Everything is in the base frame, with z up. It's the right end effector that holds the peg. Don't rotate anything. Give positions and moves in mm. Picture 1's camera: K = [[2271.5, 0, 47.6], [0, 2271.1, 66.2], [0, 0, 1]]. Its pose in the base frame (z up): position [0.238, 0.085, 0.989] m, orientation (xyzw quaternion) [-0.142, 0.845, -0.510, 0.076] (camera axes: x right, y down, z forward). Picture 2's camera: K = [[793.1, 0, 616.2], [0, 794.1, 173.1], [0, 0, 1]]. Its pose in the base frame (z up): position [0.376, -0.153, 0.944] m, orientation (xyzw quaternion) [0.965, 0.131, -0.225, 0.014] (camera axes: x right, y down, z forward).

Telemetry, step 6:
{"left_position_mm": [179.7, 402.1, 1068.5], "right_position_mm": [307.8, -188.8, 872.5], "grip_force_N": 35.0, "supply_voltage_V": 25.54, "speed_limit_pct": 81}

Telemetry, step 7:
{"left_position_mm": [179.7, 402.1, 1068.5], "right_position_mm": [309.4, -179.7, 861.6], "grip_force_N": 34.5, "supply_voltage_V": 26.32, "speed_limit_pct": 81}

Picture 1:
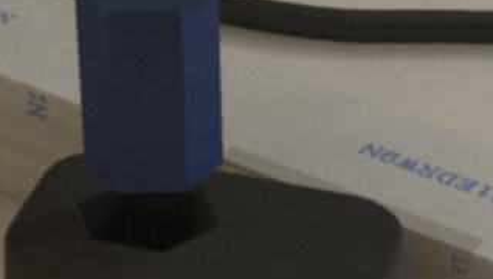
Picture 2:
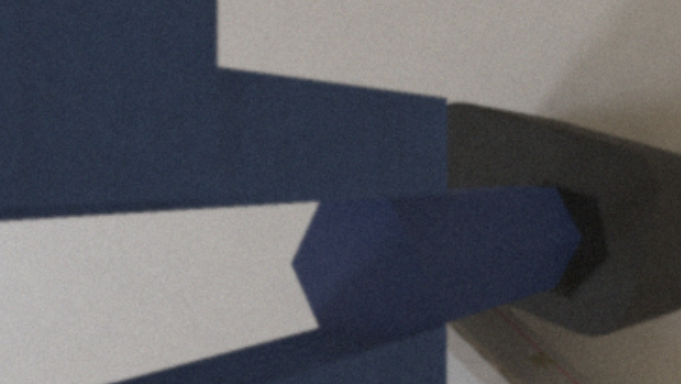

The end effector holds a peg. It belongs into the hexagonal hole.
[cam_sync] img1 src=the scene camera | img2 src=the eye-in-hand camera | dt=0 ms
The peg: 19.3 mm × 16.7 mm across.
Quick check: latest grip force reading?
34.5 N
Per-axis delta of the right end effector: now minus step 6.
[1.6, 9.1, -10.9]
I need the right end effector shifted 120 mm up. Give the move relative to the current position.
[0.0, 0.0, 120.0]
